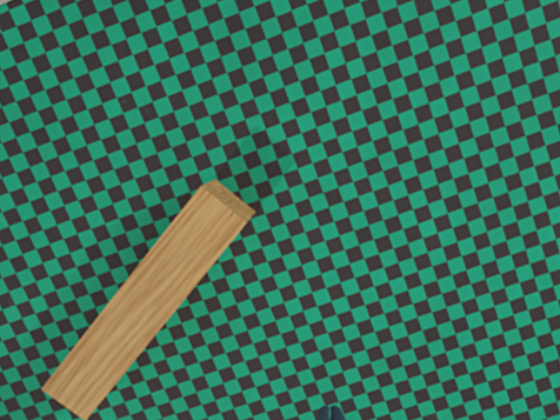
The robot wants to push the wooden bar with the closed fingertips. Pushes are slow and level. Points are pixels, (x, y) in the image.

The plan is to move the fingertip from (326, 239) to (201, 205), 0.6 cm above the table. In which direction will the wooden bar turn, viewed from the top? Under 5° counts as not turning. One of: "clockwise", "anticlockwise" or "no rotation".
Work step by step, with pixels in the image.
In the image, it goes mostly left.
The center of mass is at (151, 297). Projected to the push's height, it's at (157, 291).
The push's line passes above the center of mass.
Pushing left, above the center of mass, turns it counterclockwise.
Answer: anticlockwise
